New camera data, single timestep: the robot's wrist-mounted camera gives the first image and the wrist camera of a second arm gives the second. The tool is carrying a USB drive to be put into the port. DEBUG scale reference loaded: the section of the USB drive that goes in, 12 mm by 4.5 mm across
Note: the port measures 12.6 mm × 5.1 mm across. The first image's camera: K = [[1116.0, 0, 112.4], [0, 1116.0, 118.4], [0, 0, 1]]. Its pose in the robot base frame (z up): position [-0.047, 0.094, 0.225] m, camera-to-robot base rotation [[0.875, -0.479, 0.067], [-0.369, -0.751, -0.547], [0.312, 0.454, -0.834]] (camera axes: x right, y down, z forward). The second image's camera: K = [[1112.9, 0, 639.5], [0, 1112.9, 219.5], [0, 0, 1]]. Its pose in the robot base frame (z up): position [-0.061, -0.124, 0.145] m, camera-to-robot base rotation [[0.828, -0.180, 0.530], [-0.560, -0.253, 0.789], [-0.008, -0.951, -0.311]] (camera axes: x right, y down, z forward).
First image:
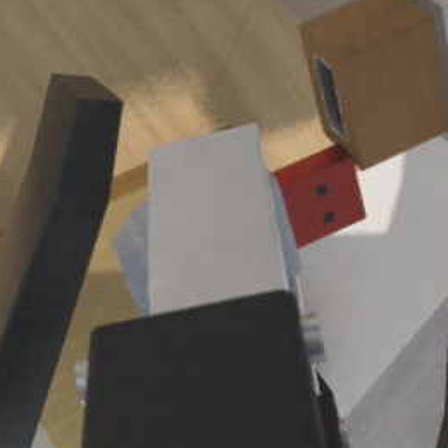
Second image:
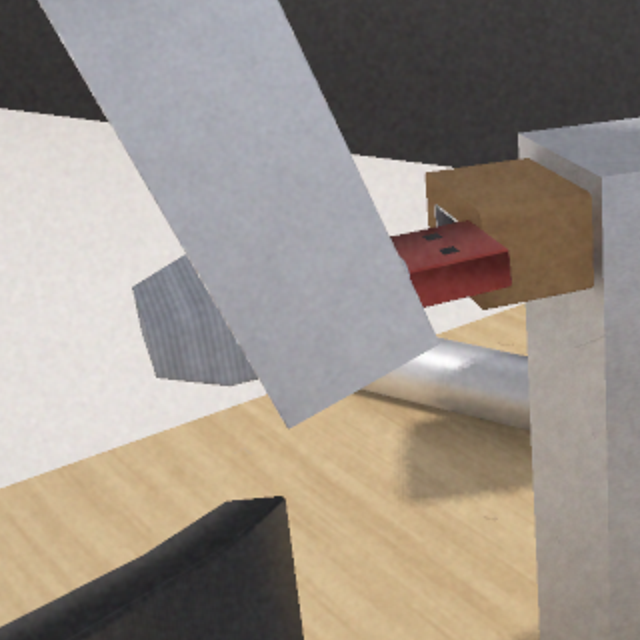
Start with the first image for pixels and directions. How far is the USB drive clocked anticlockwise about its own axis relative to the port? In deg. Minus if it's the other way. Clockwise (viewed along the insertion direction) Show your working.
Across its tip, its midline runs from (346, 148) to (360, 210)
Matched to the port, that would run from (346, 148) to (360, 210)
So it's rolled about 0°
=> 0
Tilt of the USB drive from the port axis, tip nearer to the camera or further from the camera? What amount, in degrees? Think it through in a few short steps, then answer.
Tip at (353, 180)
30 mm back along its center line: (168, 262)
If it were straight, that would be at (170, 266)
The difference has a component of 1.0 px further from the camera
At about 0.81 px/mm, that's 1.0 / 0.81 = 1.2 mm
Its rear end leans asin(1.2 / 30) = 2° that way, so its tip points nearer to the camera
=> nearer, 2°
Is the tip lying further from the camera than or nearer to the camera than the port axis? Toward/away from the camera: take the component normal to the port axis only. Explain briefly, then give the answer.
The first image: tip at (353, 180), port at (330, 98)
The second image: tip at (490, 251), port at (453, 238)
Let g be the gap along the axis, d the offset away from the first image's camera, and s the offset downward in the first image
s ≈ 12.2 mm
In the first image it looks 2.1 mm out along the axis: 0.95 g + 0.3 d - 0.01 s = 2.1
In the second image it looks 2.2 mm across the axis (down is positive): 0.94 d - 0.33 s = 2.2
Solving: g = 0.2 mm, d = 6.6 mm
=> further
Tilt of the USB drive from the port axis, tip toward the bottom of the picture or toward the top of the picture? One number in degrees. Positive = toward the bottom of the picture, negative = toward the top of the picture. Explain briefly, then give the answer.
Tip at (353, 180)
30 mm back along its center line: (168, 262)
If it were straight, that would be at (170, 266)
The difference has a component of 3.8 px toward the top of the picture
At about 6.97 px/mm, that's 3.8 / 6.97 = 0.5 mm
Its rear end leans asin(0.5 / 30) = 1° that way, so its tip points toward the bottom of the picture
=> 1
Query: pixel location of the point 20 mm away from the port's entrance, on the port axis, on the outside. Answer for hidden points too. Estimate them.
(205, 155)
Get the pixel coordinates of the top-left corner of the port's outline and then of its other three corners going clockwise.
(314, 54), (331, 69), (347, 140), (330, 124)
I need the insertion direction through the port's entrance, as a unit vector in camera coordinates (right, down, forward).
[0.91, -0.41, 0.12]
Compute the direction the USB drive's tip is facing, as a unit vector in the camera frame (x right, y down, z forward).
[0.92, -0.39, 0.08]
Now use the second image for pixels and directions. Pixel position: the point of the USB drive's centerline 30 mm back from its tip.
(213, 315)
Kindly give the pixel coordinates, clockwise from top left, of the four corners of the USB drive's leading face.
(469, 218), (509, 248), (513, 287), (473, 254)
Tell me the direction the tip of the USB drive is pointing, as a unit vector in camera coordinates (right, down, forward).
[0.87, -0.20, 0.45]
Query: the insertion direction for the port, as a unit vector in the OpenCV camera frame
[0.88, -0.16, 0.45]
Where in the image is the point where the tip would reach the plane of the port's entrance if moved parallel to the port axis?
(493, 251)
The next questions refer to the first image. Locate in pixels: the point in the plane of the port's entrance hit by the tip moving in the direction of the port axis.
(355, 179)
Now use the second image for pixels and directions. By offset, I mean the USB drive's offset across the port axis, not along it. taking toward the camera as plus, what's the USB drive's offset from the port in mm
+13.6 mm
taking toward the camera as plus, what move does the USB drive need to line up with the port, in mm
-13.6 mm
